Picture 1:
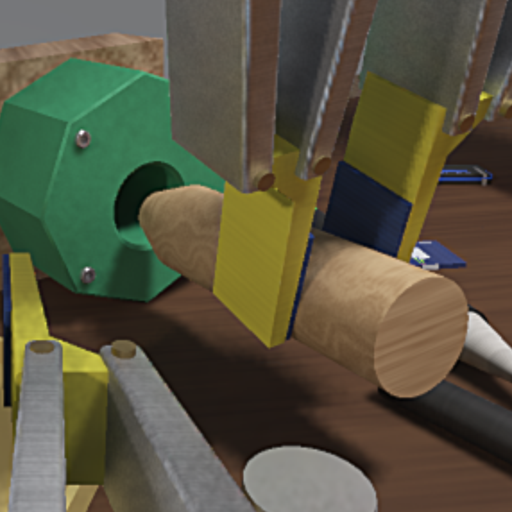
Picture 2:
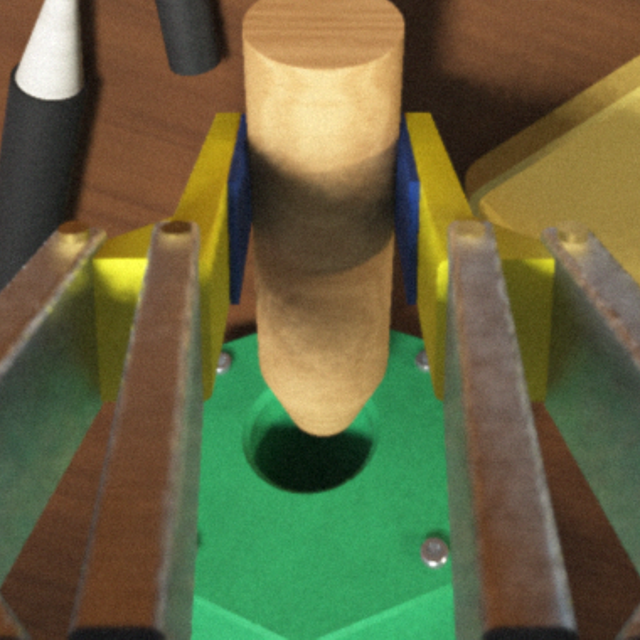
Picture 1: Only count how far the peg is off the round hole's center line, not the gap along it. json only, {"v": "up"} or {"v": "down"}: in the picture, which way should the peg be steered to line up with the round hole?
{"v": "up"}
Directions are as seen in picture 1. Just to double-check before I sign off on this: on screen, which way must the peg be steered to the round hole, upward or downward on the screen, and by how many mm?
Upward, 1.3 mm
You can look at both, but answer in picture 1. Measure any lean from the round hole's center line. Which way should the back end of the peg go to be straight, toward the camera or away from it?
Away from the camera, by 6°.
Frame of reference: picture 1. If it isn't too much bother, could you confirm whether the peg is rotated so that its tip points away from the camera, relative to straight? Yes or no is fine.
Yes
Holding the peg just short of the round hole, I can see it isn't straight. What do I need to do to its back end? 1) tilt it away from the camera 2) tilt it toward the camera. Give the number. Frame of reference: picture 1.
1
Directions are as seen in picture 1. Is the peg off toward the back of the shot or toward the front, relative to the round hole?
Toward the front
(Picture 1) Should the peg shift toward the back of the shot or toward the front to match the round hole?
Toward the back
